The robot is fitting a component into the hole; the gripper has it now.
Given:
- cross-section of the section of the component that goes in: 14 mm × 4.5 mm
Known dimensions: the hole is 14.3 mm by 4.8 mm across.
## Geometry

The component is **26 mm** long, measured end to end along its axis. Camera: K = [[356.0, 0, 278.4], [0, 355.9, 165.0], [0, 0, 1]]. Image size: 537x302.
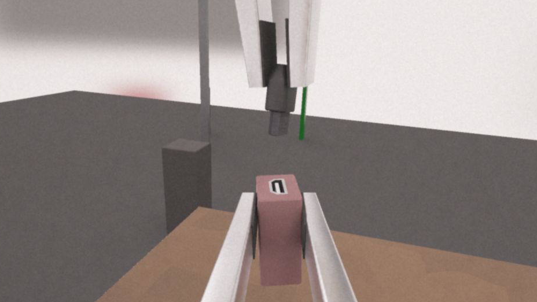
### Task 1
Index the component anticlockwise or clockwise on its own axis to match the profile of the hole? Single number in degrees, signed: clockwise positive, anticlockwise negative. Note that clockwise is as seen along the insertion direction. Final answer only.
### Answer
-22
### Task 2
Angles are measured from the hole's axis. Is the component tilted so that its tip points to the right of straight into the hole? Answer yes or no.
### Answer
no
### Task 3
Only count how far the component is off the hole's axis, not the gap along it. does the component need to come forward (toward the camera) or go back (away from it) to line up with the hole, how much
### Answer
back, 4.0 mm
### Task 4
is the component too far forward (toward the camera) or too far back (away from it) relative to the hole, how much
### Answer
too far forward, 4.0 mm
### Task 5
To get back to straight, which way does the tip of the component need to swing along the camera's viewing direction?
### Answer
Away from the camera
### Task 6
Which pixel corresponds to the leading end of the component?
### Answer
(277, 134)
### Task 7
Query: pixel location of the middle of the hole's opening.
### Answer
(277, 186)
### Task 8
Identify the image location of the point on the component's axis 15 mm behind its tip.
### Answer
(281, 95)
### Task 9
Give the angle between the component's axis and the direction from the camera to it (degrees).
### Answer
84
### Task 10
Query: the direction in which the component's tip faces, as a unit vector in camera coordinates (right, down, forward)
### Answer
[-0.11, 0.97, 0.20]
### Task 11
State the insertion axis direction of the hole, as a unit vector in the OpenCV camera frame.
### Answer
[0.01, 0.94, 0.34]
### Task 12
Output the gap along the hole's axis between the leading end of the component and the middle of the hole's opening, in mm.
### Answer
23.9
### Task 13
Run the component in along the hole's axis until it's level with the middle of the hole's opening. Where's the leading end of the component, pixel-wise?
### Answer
(278, 190)
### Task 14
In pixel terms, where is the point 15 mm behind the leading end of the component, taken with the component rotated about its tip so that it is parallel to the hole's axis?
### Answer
(276, 95)
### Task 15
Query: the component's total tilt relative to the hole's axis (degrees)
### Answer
11
